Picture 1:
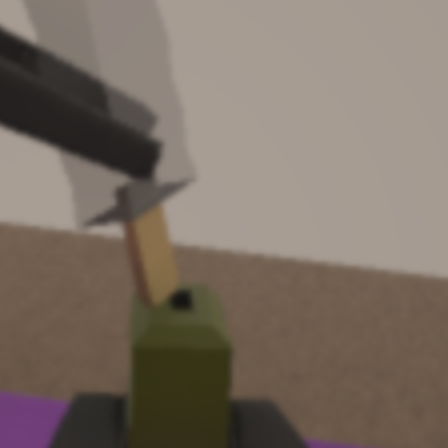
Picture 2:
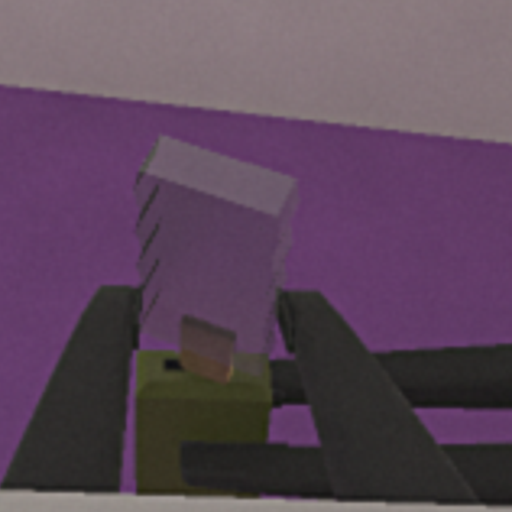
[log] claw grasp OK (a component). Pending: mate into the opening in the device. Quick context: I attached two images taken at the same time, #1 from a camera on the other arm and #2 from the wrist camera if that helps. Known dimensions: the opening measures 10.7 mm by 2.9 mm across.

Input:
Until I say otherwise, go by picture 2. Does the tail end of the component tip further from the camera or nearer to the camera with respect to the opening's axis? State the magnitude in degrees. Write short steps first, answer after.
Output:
If it were straight, the component would be seen about 44° from end-on
It's seen about 30° from end-on
Its tail end leans 44 - 30 = 14° nearer to the camera, so its tip points further from the camera
=> 14° nearer
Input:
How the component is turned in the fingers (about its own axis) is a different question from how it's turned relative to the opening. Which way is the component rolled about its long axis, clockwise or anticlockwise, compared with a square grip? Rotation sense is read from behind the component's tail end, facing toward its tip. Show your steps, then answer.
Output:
Across its tip, its midline runs from [185, 366] to [224, 381]
Square in the fingers, that would run from [184, 373] to [226, 374]
So it's rolled about 23° clockwise
=> Clockwise
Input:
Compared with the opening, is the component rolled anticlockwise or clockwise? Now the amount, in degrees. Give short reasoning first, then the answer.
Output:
Across its tip, its midline runs from [185, 366] to [224, 381]
Matched to the opening, that would run from [184, 373] to [226, 374]
So it's rolled about 23° clockwise
=> 23° clockwise
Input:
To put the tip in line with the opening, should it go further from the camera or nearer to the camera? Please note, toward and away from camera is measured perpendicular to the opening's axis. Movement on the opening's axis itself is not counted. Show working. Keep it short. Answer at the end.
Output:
Picture 2: tip at [205, 373], opening at [193, 365]
Picture 1: tip at [161, 298], opening at [181, 299]
Let g be the gap along the axis, d the offset away from picture 2's camera, and s the offset to the right in picture 2
s ≈ 2.4 mm
In picture 2 it looks -1.4 mm out along the axis: 0.7 g + 0.71 d - 0.01 s = -1.4
In picture 1 it looks -2.6 mm across the axis (right is positive): 1.0 d = -2.6
Solving: g = 0.7 mm, d = -2.6 mm
=> Further
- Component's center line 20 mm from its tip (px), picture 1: [128, 152]
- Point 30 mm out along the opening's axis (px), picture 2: [198, 240]
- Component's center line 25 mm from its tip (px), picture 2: [209, 298]
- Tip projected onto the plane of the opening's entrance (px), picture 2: [205, 376]
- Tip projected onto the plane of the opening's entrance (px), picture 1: [160, 303]
